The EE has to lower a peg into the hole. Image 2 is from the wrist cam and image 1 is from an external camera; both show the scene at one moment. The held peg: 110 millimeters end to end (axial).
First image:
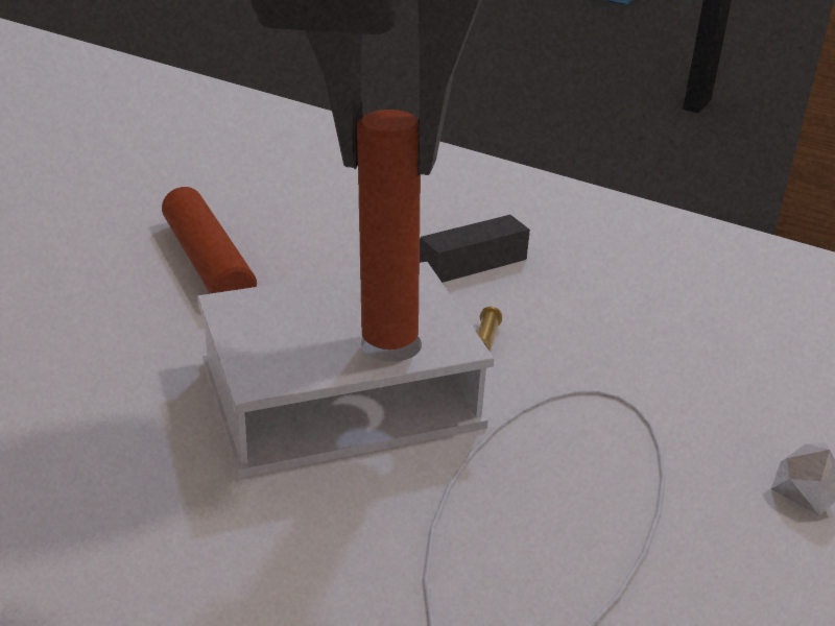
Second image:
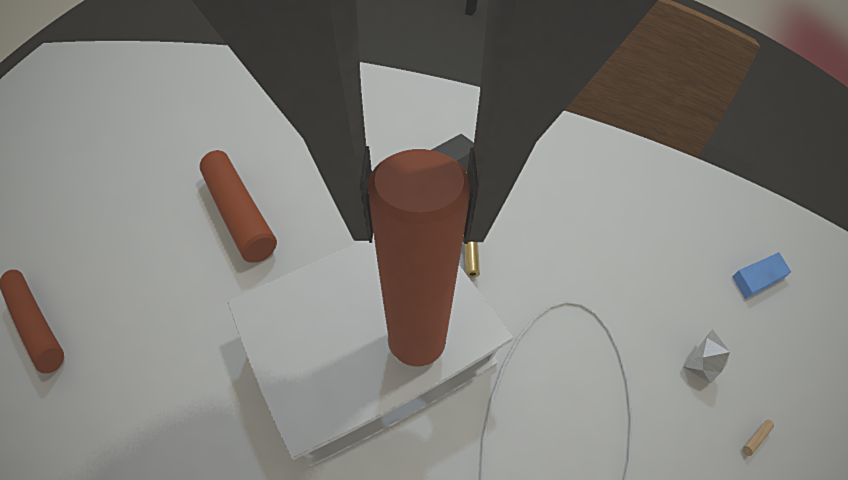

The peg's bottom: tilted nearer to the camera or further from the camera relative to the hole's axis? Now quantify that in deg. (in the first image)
nearer, 1°

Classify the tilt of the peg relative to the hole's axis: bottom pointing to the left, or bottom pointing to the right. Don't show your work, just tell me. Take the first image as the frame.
right

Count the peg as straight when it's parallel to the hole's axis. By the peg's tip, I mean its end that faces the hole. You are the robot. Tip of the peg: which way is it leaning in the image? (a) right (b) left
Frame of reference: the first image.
a

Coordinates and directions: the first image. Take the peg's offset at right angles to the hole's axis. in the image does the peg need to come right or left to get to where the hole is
right

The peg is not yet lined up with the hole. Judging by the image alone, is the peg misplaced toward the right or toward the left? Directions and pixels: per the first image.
Toward the left

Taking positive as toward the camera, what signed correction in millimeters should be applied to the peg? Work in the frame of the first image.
-4 mm

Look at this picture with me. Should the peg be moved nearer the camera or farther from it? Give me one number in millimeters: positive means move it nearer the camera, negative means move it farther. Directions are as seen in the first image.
-4 mm
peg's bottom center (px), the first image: [390, 335]
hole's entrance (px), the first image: [391, 343]
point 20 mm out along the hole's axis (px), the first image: [392, 309]
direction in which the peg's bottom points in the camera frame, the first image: [-0.01, 0.84, 0.55]
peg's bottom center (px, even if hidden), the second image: [417, 341]
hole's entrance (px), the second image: [416, 339]
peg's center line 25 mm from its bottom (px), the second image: [417, 319]
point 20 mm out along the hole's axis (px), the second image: [418, 322]
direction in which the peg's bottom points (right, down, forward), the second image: [-0.02, 0.59, 0.81]
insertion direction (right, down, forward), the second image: [-0.05, 0.59, 0.81]
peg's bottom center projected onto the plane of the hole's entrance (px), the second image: [416, 346]
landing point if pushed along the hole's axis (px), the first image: [389, 348]
